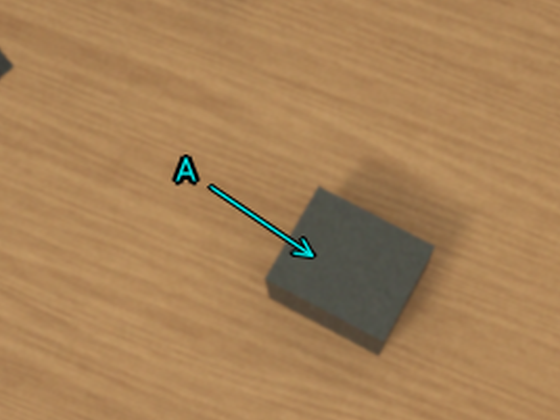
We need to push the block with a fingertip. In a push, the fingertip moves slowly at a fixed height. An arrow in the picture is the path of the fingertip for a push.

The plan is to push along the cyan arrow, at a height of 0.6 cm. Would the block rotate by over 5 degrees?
No
